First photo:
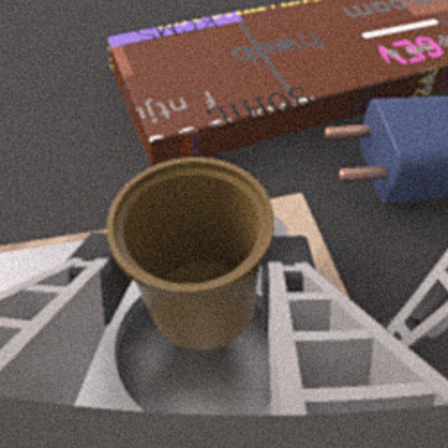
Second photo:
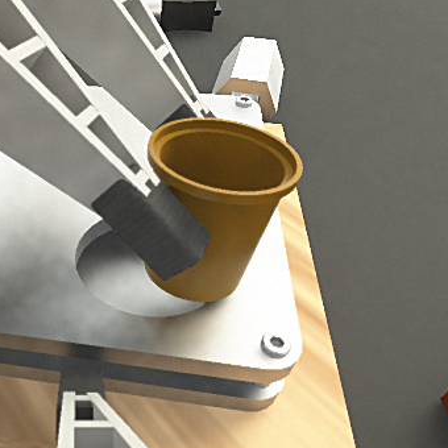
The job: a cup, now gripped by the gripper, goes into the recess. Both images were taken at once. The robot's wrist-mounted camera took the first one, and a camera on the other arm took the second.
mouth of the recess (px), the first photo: (201, 348)
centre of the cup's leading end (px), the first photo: (202, 303)
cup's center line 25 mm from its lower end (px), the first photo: (192, 235)
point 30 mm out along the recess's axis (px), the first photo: (201, 277)
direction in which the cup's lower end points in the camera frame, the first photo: [0.00, 0.74, 0.67]
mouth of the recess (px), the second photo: (150, 257)
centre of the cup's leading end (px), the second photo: (191, 267)
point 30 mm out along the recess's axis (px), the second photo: (164, 149)
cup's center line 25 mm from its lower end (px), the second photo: (217, 174)
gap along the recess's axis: 1 mm
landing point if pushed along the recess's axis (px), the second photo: (191, 270)
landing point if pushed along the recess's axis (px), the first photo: (202, 305)
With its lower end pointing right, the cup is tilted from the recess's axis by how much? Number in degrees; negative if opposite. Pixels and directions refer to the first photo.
5
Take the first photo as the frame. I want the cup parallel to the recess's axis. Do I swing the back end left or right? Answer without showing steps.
right
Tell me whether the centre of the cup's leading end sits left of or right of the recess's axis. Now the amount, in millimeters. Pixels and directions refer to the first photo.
0 mm
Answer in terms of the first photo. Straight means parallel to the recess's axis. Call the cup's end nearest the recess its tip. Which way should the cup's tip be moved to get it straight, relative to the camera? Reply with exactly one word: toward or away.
away
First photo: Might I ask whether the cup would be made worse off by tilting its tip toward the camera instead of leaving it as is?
Yes
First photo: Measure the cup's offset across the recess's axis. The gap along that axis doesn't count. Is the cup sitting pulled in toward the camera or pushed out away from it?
Pushed out away from the camera, 10 mm.
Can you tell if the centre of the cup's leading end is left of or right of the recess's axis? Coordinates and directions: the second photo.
right
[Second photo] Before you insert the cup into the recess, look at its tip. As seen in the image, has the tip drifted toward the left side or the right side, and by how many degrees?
The left side, 2 degrees
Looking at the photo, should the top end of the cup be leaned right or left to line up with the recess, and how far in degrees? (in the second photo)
Left, 2°
